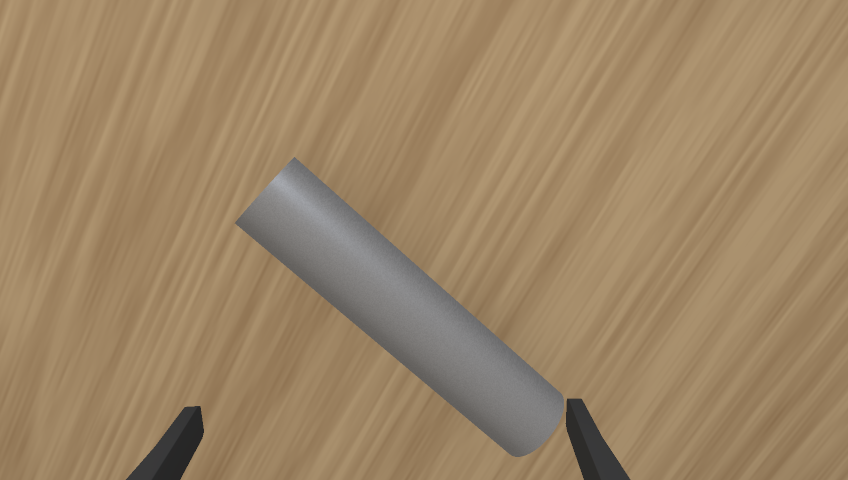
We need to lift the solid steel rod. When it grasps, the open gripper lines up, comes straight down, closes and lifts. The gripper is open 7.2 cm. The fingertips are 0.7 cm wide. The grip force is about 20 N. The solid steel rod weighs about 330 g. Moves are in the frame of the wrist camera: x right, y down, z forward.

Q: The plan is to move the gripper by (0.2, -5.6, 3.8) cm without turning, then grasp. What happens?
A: A finger catches its edge, and pushes it aside.

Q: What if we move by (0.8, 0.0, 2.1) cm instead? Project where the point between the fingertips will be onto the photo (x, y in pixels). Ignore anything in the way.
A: (423, 390)

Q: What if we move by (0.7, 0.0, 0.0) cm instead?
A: (419, 415)

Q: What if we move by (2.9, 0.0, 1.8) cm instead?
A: (518, 394)
